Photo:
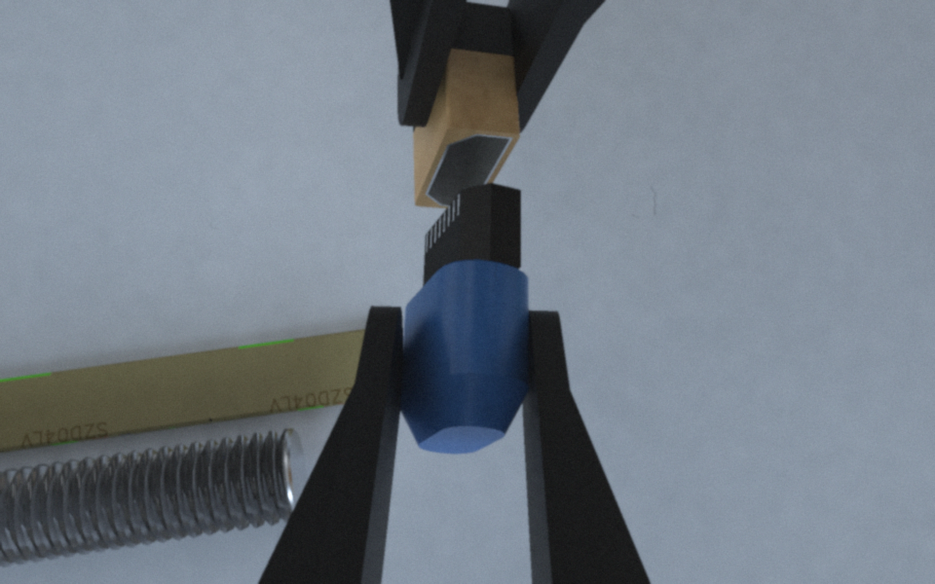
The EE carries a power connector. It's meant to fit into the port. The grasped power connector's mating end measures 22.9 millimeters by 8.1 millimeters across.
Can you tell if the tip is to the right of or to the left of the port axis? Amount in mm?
0 mm
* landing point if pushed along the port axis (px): (464, 168)
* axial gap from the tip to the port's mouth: 9 mm
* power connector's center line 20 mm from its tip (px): (463, 335)
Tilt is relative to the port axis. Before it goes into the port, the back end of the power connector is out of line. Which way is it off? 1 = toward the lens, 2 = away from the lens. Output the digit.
1
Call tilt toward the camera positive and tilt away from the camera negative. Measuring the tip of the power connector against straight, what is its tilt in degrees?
-3°
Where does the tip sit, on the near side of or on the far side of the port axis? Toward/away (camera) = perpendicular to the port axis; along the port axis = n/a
near side
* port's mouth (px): (463, 173)
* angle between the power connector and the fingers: 31 degrees
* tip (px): (466, 217)
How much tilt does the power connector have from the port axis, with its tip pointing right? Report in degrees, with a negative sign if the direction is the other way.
+4
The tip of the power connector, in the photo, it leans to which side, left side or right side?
right
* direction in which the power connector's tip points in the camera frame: [0.03, -0.92, 0.40]
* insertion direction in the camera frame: [-0.04, -0.94, 0.35]
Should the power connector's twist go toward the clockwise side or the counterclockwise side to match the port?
counterclockwise
